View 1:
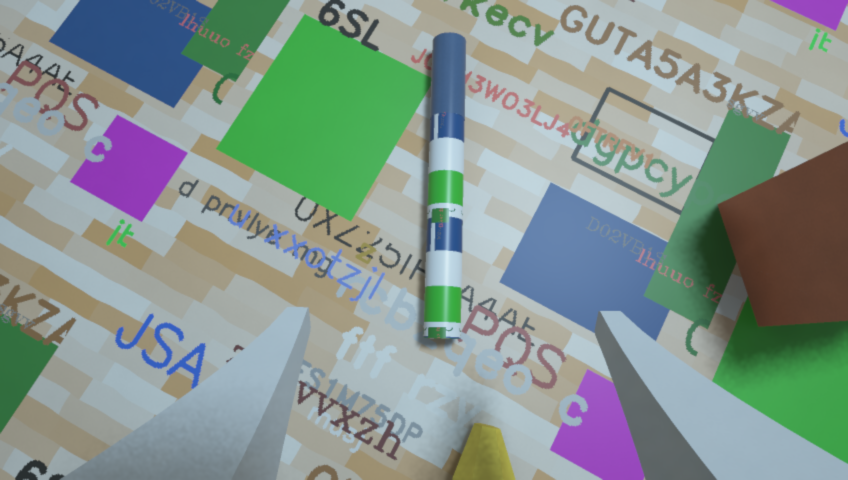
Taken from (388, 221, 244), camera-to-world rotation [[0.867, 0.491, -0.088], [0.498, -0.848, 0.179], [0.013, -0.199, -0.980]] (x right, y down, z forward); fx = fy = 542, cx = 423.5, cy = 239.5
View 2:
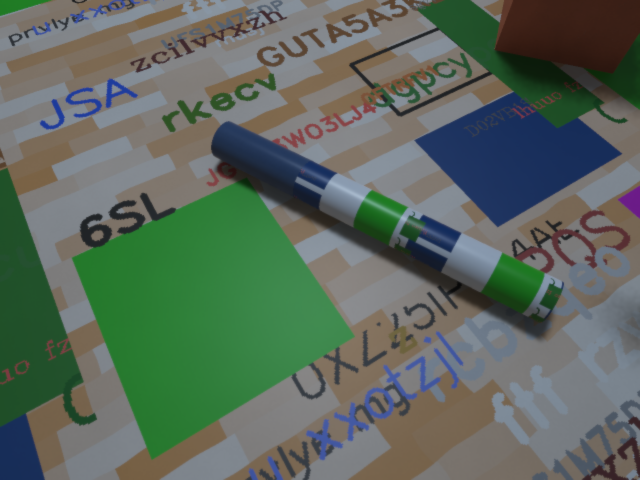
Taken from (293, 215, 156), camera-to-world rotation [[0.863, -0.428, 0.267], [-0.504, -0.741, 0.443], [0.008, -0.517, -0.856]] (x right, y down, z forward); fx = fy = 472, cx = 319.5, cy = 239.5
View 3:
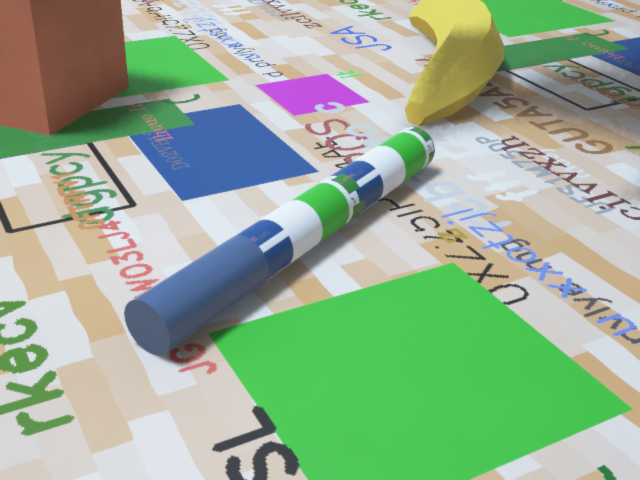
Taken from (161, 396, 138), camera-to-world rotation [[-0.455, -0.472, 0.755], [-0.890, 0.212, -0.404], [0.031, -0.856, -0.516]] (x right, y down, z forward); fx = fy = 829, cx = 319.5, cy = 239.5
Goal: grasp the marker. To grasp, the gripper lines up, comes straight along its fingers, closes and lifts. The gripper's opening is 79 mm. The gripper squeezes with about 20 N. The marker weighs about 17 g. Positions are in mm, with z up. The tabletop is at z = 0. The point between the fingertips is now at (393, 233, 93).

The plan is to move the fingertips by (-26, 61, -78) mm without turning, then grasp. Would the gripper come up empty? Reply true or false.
true
